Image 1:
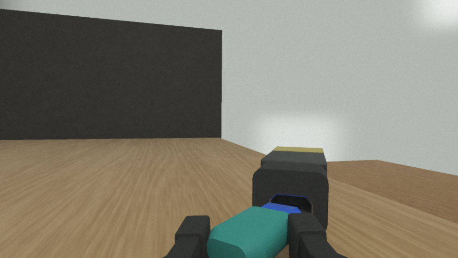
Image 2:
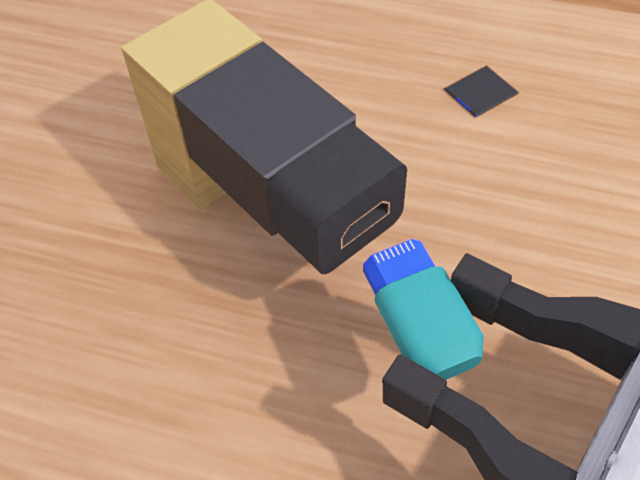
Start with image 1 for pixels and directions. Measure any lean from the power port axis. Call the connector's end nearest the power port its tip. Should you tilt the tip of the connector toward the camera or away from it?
away

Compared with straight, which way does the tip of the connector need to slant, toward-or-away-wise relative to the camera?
Away from the camera

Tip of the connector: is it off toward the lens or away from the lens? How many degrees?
Toward the lens, 6°

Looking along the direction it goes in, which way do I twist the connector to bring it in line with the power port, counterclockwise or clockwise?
Twist it 3° clockwise.

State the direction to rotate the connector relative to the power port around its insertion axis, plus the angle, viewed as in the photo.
clockwise, 3°

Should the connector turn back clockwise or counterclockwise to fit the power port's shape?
clockwise

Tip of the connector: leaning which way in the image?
Right

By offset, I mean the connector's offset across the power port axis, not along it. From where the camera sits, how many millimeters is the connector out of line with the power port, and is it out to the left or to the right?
2.4 mm, to the left
